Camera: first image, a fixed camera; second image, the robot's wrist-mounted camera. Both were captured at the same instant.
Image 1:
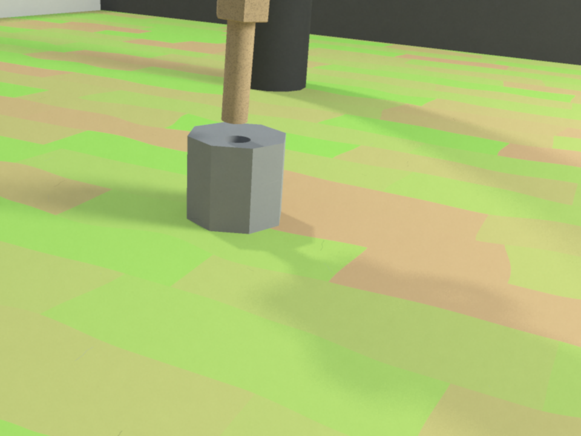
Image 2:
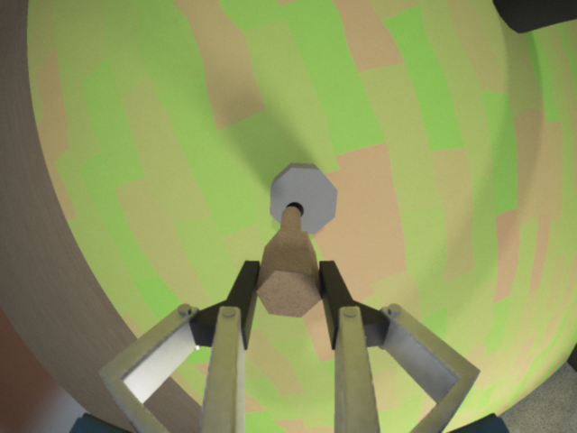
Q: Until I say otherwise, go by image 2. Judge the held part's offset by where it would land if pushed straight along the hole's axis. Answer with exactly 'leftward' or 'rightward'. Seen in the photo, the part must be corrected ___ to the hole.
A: rightward
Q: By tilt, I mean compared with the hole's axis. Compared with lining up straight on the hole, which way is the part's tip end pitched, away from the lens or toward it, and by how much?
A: Toward the lens, 3.9°
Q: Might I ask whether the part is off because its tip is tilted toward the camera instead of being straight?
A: Yes
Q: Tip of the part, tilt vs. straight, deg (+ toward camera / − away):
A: 3.9°
